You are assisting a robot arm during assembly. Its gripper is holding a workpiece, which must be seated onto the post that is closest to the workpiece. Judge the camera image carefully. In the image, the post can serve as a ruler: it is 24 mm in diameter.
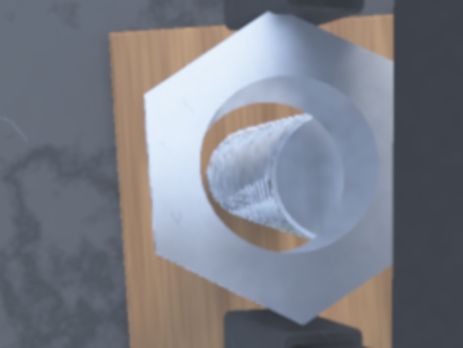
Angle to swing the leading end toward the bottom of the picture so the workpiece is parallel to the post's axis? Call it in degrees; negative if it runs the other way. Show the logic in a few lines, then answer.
Leading end at (267, 176)
20 mm back along its center line: (288, 163)
If it were straight, that would be at (298, 178)
The difference has a component of 14.5 px toward the top of the picture
At about 7.2 px/mm, that's 14.5 / 7.2 = 2.0 mm
Its back end leans asin(2.0 / 20) = 6° that way, so its leading end points toward the bottom of the picture
Answer: -6

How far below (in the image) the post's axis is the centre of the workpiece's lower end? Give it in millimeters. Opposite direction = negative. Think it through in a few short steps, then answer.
Leading end at (267, 176), post at (338, 175)
Gap along the axis ≈ 6.2 mm
Pushed straight on, it lands at (259, 176)
Its miss has a component of 0.8 px toward the bottom of the picture
Scale that way ≈ 5.85 px/mm
Offset = 0.8 / 5.85 = 0.1 mm
Answer: 0.1

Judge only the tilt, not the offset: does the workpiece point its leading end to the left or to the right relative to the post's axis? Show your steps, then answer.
Leading end at (267, 176)
20 mm back along its center line: (288, 163)
If it were straight, that would be at (298, 178)
The difference has a component of 9.5 px to the left
At about 7.14 px/mm, that's 9.5 / 7.14 = 1.3 mm
Its back end leans asin(1.3 / 20) = 4° that way, so its leading end points to the right
Answer: Right
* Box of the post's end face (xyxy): [275, 112, 401, 239]
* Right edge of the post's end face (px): (401, 175)
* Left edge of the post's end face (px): (275, 175)
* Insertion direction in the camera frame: [-0.03, -0.01, 1.00]
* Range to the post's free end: 14.6 cm
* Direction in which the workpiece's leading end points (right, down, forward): [0.04, 0.09, 1.00]
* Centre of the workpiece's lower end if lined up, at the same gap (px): (350, 176)
